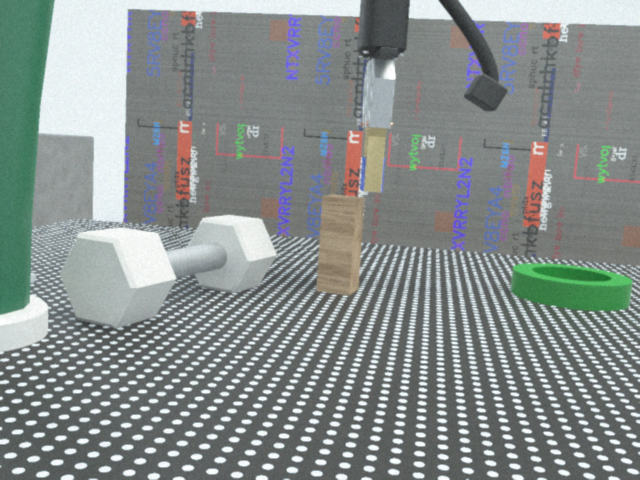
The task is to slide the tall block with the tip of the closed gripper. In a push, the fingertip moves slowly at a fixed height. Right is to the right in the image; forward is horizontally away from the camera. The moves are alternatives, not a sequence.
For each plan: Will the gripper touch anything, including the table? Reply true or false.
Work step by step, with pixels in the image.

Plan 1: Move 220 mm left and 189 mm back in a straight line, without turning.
Path of the gripper's tip: (371, 191) to (61, 190)
Height above the table: 97 mm to 97 mm
Nothing is in the way.
Answer: false

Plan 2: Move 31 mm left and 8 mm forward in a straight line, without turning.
Path of the gripper's tip: (371, 191) to (338, 188)
Height above the table: 97 mm to 97 mm
Nothing is in the way.
Answer: false
